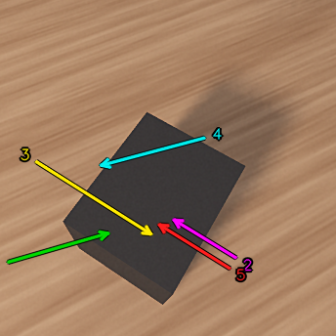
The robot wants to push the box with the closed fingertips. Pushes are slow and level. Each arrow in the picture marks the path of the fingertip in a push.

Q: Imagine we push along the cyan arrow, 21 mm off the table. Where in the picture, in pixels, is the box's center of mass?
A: (155, 210)

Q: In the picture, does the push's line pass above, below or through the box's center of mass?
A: Above it

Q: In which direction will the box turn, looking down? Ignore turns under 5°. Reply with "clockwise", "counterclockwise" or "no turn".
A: counterclockwise
